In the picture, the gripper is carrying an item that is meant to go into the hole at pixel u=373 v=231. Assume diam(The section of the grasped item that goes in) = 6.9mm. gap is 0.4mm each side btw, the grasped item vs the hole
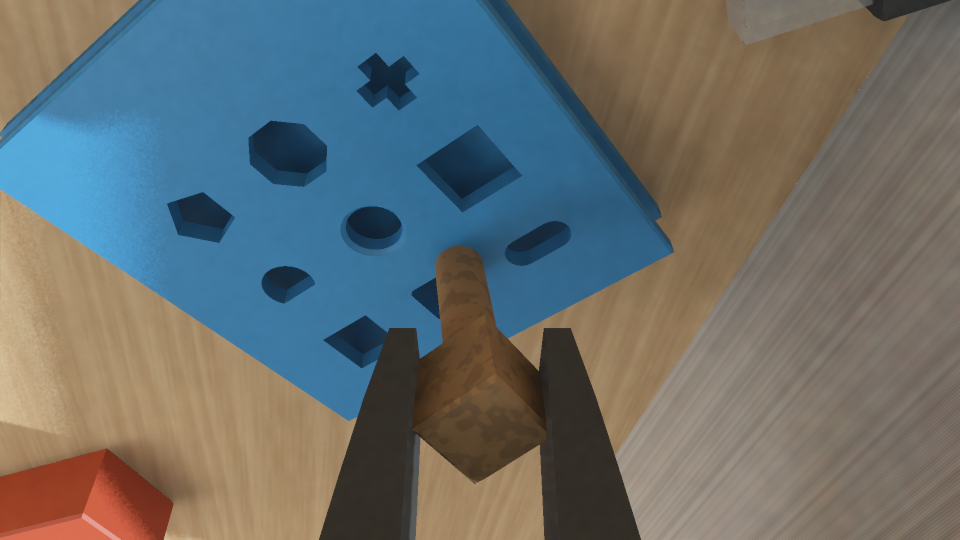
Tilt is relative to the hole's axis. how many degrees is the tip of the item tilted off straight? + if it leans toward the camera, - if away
-12°
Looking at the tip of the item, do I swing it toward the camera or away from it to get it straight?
Toward
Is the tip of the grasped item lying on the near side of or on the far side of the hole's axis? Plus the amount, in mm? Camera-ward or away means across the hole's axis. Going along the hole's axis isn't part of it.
Far side, 5.3 mm
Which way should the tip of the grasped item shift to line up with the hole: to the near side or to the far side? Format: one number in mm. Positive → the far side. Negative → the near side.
-5.3
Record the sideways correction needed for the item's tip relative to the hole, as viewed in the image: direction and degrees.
Right, 3°
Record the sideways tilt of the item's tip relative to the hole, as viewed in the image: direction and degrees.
Left, 3°
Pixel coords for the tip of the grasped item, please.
(459, 266)
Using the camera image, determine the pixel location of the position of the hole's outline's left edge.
(345, 230)
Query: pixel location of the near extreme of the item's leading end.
(460, 245)
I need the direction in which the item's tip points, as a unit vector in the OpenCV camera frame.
[-0.10, -0.51, 0.85]
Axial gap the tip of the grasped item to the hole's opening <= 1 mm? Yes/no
Yes
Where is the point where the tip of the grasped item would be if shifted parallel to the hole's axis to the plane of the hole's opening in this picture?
(458, 262)
